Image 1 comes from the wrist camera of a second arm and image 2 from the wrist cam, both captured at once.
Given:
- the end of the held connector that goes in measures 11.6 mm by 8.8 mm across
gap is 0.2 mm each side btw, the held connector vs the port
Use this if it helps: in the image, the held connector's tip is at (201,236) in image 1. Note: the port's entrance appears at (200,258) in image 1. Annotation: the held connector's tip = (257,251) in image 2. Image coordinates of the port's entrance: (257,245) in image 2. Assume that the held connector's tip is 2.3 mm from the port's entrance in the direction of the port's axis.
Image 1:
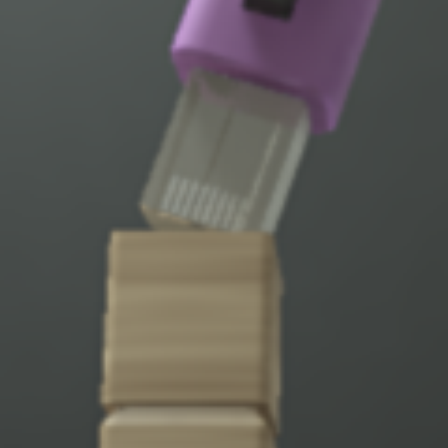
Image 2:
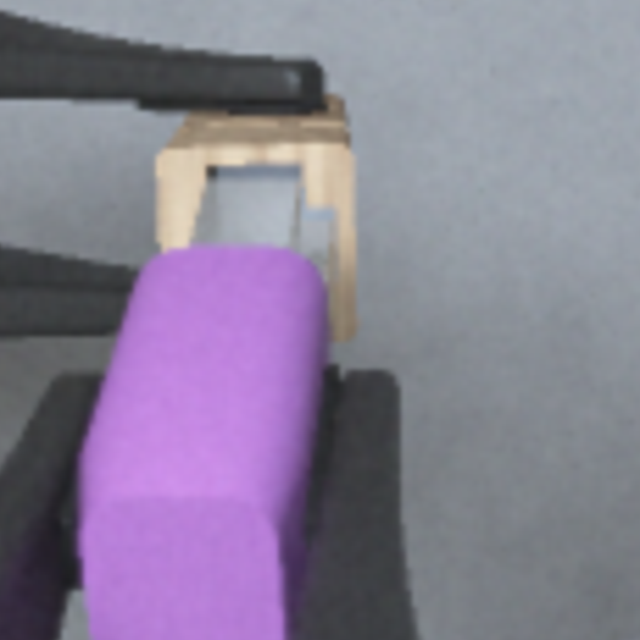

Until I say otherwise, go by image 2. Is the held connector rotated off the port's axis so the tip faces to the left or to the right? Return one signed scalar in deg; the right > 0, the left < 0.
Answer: 4
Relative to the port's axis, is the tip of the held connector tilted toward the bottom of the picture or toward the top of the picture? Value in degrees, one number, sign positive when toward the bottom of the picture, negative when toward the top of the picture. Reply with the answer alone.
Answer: -18
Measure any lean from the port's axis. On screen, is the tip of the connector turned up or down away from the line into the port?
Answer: up
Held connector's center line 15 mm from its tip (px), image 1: (252,96)
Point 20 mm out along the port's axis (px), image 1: (206,68)
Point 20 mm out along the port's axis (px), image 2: (248,291)
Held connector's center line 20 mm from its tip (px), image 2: (228,393)
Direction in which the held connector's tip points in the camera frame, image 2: [0.02, -0.42, 0.91]
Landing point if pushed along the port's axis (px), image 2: (258,246)
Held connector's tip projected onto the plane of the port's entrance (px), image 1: (200,258)
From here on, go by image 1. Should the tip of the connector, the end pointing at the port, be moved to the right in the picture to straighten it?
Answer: Yes
